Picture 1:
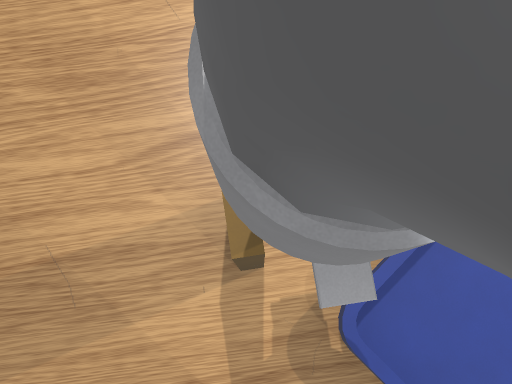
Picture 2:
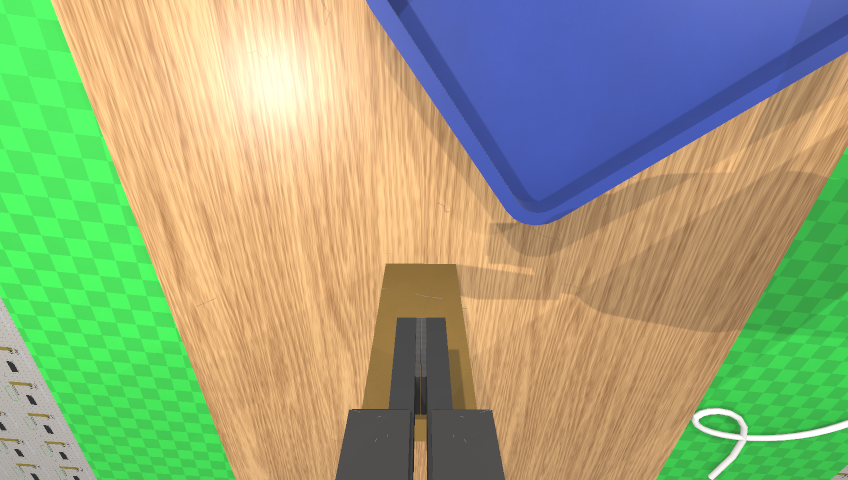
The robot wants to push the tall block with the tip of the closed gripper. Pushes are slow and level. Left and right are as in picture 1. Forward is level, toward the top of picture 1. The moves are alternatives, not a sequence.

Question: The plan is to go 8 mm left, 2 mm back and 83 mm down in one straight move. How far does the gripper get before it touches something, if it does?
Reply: About 51 mm

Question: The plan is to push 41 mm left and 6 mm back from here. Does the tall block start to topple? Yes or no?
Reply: Yes
